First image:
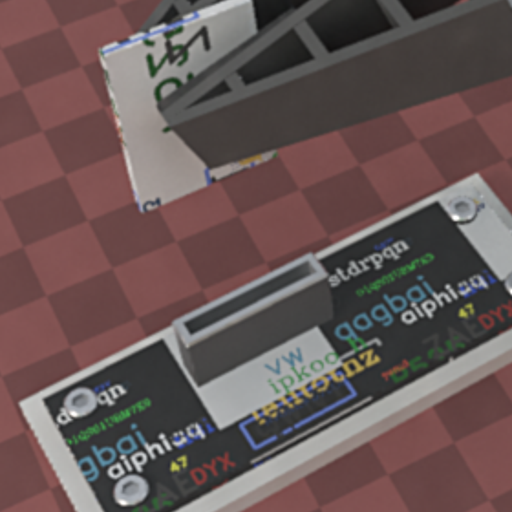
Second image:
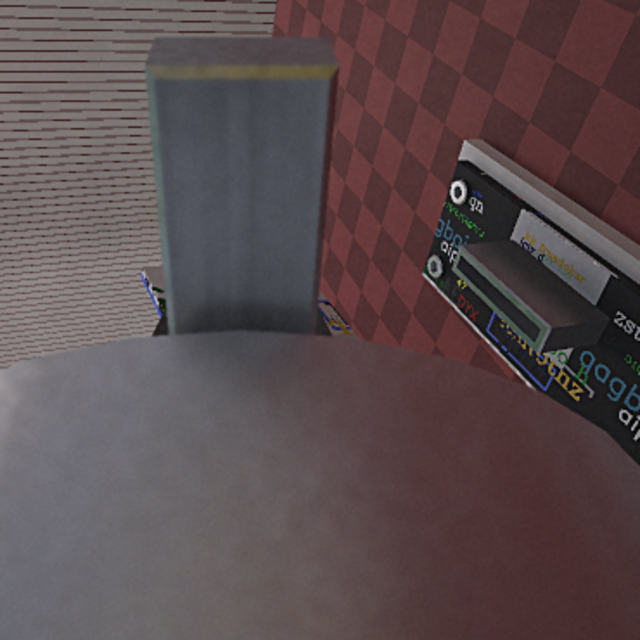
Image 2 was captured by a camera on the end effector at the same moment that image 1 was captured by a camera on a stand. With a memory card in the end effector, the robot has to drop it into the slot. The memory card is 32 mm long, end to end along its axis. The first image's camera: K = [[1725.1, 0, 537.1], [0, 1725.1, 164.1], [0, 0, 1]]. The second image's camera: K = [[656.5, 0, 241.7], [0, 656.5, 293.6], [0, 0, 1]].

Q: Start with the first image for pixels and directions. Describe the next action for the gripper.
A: Tilt the memory card's rear end 9.3° toward the viewer, pivoting on its leading end. Move the memory card 2.7 mm to the right and 0.5 mm away from the viewer. Then push it straight in.

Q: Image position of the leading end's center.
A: (208, 181)

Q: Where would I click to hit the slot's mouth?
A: (250, 297)

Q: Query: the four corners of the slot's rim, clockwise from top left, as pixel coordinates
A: (182, 322), (308, 259), (317, 272), (190, 335)

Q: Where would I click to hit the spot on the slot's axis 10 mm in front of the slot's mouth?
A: (243, 264)

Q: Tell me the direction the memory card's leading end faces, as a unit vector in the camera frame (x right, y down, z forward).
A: [0.03, 0.74, 0.67]

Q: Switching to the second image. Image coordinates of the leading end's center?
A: (329, 307)

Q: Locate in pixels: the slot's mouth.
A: (495, 296)

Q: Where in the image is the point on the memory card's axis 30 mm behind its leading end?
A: (172, 312)

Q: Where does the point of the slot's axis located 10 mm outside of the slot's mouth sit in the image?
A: (452, 301)

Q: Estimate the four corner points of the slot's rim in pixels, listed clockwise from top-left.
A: (460, 254), (541, 329), (534, 343), (456, 267)

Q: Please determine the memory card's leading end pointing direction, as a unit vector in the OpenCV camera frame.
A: [0.90, -0.02, 0.44]

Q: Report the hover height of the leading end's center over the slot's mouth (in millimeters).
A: 34.7 mm

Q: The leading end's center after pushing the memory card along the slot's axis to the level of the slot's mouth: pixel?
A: (487, 286)

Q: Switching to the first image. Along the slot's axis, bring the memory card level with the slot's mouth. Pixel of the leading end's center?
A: (235, 302)
